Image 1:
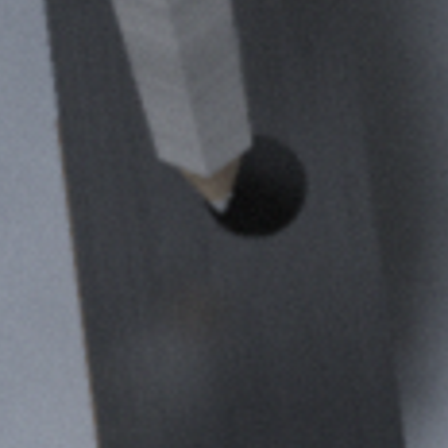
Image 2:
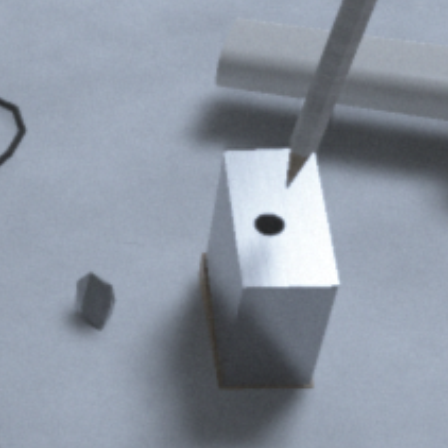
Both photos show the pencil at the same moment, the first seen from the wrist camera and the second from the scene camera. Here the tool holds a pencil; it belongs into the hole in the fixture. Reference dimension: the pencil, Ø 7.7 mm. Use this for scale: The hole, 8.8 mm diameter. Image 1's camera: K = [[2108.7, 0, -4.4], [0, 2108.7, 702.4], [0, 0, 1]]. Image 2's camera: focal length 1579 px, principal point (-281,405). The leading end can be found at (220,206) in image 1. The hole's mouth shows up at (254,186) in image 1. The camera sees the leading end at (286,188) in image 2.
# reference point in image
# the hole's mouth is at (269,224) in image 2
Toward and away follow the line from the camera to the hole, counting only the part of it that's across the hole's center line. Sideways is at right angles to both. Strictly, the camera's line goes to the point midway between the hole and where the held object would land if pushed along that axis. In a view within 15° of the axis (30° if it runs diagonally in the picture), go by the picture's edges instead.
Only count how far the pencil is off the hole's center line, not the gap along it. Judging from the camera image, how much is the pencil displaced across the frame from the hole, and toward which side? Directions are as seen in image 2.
2.4 mm toward the right
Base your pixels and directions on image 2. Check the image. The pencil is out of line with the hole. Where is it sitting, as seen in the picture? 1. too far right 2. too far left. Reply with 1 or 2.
1
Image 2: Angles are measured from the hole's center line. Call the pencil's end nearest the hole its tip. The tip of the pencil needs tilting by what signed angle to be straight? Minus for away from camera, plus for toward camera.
+2°
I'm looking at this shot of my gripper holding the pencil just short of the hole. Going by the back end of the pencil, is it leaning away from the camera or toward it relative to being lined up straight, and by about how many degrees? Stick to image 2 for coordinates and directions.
Toward the camera, 2°
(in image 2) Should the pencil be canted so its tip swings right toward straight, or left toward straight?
Right
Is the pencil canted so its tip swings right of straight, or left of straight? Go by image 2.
Left
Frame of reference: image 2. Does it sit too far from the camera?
Yes.
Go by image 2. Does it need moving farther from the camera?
No.
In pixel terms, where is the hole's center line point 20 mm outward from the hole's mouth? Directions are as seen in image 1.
(264,112)
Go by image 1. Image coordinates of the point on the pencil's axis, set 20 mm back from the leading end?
(200,115)
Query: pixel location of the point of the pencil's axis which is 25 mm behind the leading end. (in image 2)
(309,128)
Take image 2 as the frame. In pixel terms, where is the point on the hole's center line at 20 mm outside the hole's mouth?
(280,176)
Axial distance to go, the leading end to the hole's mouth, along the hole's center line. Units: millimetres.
10.5 mm
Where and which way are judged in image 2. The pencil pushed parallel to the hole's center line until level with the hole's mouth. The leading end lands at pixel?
(280,213)
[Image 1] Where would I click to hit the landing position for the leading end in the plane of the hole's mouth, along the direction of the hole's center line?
(218,239)
